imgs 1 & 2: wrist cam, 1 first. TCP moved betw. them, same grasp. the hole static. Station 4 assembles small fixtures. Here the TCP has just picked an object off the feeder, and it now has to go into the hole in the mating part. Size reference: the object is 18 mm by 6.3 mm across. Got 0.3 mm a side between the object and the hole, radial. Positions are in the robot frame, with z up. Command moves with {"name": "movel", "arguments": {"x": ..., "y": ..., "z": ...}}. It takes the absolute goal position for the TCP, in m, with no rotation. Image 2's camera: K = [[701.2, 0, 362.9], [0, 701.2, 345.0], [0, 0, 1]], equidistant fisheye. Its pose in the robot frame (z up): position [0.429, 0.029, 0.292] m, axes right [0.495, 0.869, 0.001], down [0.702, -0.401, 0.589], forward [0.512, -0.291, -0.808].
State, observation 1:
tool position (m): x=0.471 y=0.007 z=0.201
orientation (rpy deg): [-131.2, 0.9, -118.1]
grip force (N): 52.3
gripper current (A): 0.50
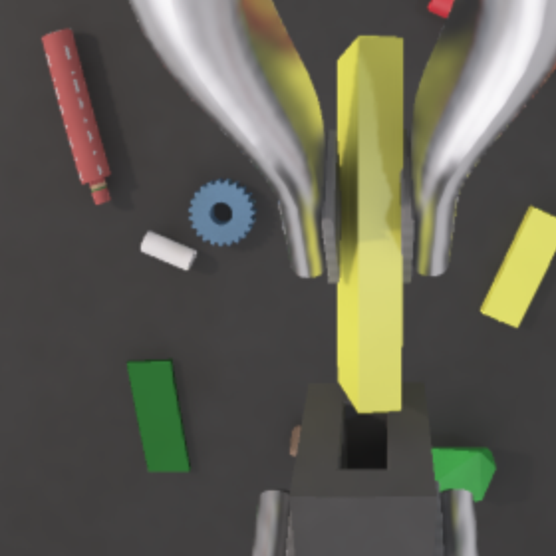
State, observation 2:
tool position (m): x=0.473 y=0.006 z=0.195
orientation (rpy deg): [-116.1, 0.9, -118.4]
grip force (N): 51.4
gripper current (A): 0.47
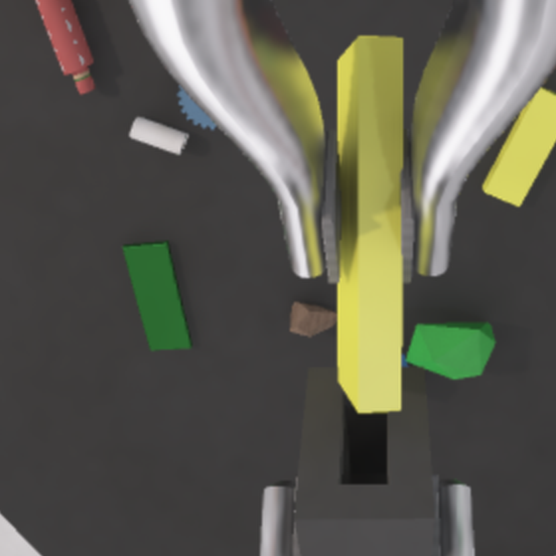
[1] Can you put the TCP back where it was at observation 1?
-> {"name": "movel", "arguments": {"x": 0.471, "y": 0.007, "z": 0.201}}
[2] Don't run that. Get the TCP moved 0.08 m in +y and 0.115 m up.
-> {"name": "movel", "arguments": {"x": 0.473, "y": 0.086, "z": 0.310}}
